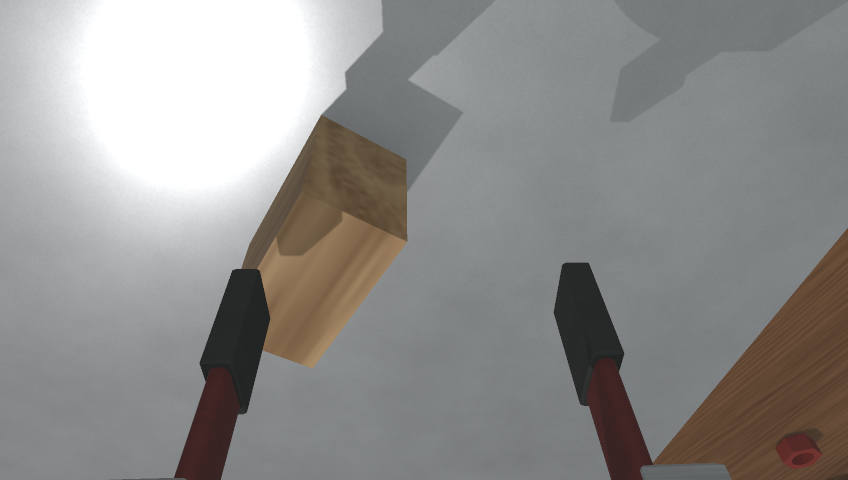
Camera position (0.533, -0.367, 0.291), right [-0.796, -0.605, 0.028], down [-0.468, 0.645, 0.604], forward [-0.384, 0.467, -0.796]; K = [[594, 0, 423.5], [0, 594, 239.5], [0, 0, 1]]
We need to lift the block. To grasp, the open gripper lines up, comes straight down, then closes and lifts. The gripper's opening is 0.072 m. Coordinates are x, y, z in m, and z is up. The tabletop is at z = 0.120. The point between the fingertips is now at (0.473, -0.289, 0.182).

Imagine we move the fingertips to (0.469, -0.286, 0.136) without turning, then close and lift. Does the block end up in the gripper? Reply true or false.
false

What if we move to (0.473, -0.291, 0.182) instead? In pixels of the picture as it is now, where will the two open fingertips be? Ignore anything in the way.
(269, 289) and (563, 283)

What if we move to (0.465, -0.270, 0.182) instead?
(260, 349) and (530, 343)
